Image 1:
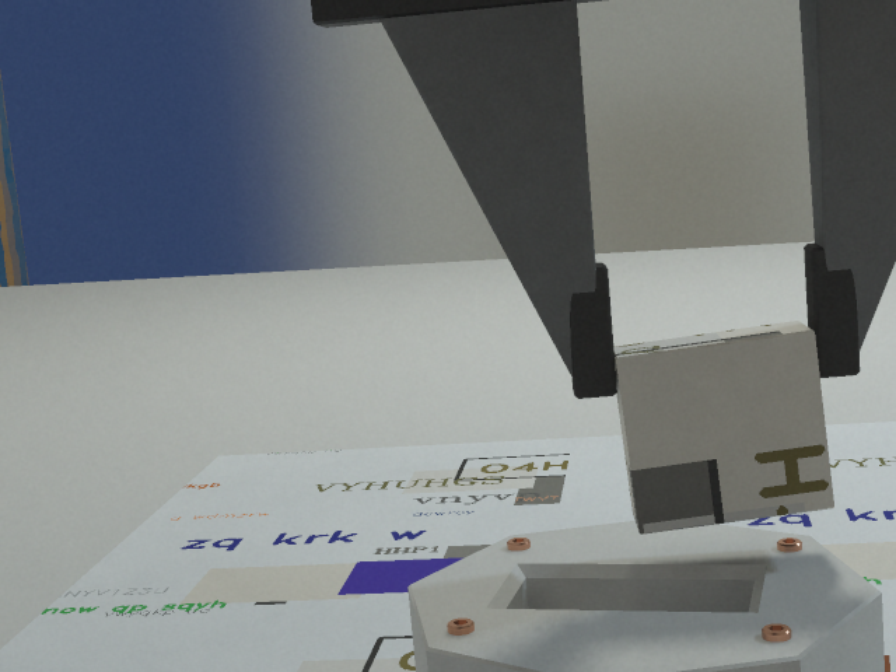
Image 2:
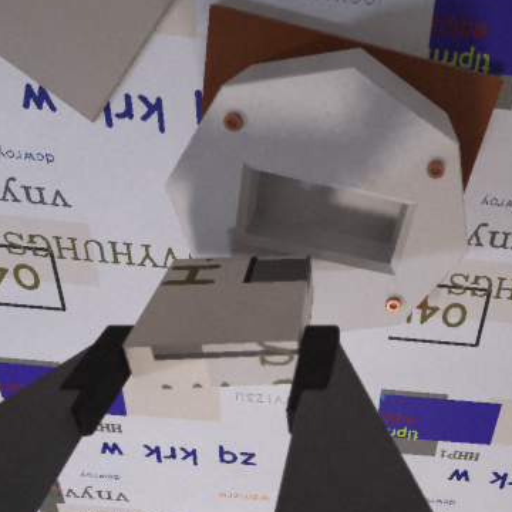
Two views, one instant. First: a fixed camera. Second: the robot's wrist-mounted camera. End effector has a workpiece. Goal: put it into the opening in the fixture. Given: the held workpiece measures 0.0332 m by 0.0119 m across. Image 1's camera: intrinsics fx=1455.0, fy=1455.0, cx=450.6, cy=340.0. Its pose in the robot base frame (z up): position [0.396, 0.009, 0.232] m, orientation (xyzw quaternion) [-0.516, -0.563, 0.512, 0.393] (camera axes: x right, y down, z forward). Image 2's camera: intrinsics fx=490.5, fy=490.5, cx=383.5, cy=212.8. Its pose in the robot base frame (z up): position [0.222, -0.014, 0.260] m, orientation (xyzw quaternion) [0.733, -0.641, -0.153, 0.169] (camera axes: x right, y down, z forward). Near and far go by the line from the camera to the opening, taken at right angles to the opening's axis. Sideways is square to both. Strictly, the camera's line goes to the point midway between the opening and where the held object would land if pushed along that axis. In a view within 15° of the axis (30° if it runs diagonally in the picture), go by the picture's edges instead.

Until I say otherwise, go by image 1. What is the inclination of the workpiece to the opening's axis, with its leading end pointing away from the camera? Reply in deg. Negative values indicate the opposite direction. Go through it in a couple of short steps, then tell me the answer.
If it were straight, the workpiece would be seen about 73° from end-on
It's seen about 73° from end-on
Its tail end leans 73 - 73 = 0°
Answer: 0
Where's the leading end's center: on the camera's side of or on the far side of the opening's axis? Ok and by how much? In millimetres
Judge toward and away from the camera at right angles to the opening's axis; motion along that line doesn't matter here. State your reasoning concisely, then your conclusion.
Image 1: leading end at [731, 512], opening at [629, 586]
Image 2: leading end at [246, 276], opening at [323, 222]
Let g be the gap along the axis, d the offset away from image 1's camera, and s the offset to the right in image 1
s ≈ 18.0 mm
In image 1 it looks 11.7 mm out along the axis: 0.94 g + 0.34 d - 0.01 s = 11.7
In image 2 it looks 17.9 mm out along the axis: 0.48 g + 0.87 d + 0.15 s = 17.9
Solving: g = 7.9 mm, d = 13.1 mm
Answer: Far side, 13.1 mm
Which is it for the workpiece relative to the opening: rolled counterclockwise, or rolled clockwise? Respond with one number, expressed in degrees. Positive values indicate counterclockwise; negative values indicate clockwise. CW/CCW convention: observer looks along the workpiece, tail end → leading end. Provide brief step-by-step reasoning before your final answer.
Across its leading end, its midline runs from [636, 525] to [827, 499]
Matched to the opening, that would run from [636, 519] to [829, 506]
So it's rolled about 14° counterclockwise
Answer: 14
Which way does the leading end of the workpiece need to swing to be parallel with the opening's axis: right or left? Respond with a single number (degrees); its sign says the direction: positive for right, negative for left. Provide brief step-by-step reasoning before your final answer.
Leading end at [731, 512]
30 mm back along its center line: [710, 343]
If it were straight, that would be at [722, 343]
The difference has a component of 11.8 px left
At about 5.96 px/mm, that's 11.8 / 5.96 = 2.0 mm
Its tail end leans asin(2.0 / 30) = 4° that way, so its leading end points right
Answer: -4
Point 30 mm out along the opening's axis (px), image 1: [617, 411]
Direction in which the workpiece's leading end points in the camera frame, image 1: [0.15, 0.98, 0.15]
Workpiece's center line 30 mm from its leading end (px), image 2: [217, 362]
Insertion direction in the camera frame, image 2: [0.01, -0.44, 0.90]
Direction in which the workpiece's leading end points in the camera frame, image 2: [-0.06, -0.46, 0.89]
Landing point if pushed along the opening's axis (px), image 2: [254, 259]
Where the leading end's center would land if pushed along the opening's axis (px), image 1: [733, 556]
